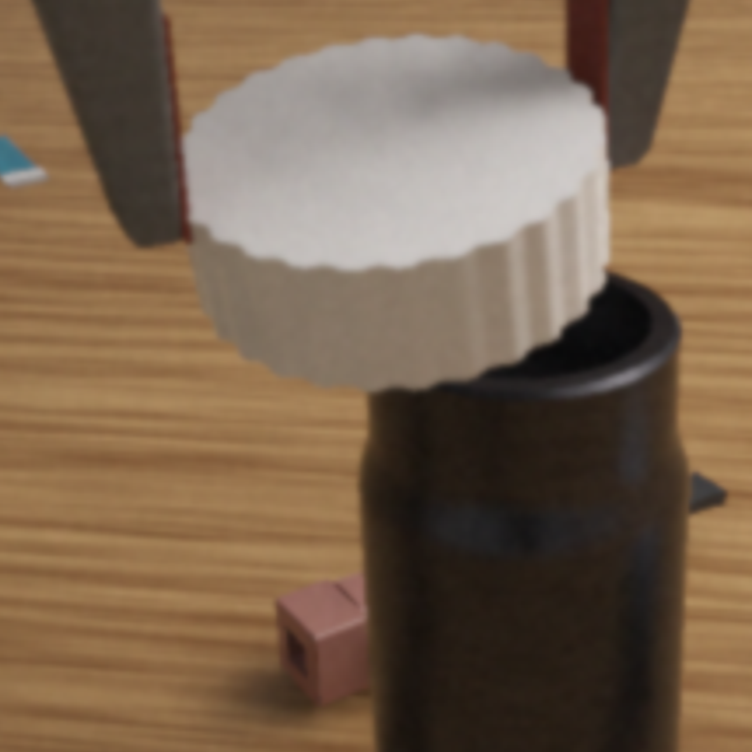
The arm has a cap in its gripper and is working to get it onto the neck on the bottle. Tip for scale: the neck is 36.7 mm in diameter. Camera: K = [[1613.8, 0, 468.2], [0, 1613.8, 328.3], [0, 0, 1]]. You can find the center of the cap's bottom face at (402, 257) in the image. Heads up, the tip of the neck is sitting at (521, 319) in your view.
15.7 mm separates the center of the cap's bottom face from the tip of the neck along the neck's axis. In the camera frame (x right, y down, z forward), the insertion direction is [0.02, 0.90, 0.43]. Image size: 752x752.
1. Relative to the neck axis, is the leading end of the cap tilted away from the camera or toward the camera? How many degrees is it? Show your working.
If it were straight, the cap would be seen about 67° from end-on
It's seen about 55° from end-on
Its rear end leans 67 - 55 = 12° toward the camera, so its leading end points away from the camera
Answer: Away, 12°
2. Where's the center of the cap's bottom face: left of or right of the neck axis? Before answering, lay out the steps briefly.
Leading end at (402, 257), neck at (521, 319)
Gap along the axis ≈ 15.7 mm
Pushed straight on, it lands at (409, 394)
Its miss has a component of 114.3 px left
Scale that way ≈ 9.1 px/mm
Offset = 114.3 / 9.1 = 12.6 mm
Answer: Left
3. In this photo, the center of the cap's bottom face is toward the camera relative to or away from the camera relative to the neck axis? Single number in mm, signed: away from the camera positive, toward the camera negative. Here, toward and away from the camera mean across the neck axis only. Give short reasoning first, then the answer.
Leading end at (402, 257), neck at (521, 319)
Gap along the axis ≈ 15.7 mm
Pushed straight on, it lands at (409, 394)
Its miss has a component of 71.8 px toward the camera
Scale that way ≈ 4.04 px/mm
Offset = 71.8 / 4.04 = 17.8 mm
Answer: -17.8
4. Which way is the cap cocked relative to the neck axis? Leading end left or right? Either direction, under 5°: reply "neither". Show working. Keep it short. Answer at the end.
Leading end at (402, 257)
10 mm back along its center line: (391, 173)
If it were straight, that would be at (398, 163)
The difference has a component of 6.2 px left
At about 10.26 px/mm, that's 6.2 / 10.26 = 0.6 mm
Its rear end leans asin(0.6 / 10) = 3° that way, so its leading end points right
Answer: neither
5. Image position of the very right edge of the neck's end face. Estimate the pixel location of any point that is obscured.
(674, 315)
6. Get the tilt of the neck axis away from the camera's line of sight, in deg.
65°
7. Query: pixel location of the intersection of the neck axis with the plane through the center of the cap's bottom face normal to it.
(520, 191)
